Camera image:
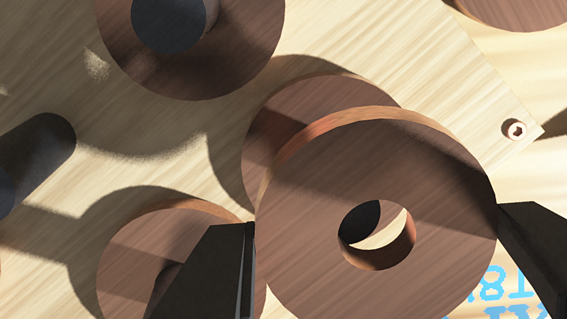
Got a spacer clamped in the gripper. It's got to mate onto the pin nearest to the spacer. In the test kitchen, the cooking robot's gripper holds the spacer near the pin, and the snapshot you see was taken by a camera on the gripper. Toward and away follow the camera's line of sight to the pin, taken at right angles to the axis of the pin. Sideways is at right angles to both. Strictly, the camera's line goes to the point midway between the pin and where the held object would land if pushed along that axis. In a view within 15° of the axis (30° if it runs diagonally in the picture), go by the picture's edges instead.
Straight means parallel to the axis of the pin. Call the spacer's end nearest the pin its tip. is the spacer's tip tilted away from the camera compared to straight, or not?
no
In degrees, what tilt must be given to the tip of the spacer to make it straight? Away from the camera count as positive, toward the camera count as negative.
+5°
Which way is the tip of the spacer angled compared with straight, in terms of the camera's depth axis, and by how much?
Toward the camera, 5°
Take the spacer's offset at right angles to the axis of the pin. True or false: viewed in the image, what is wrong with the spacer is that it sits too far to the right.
True
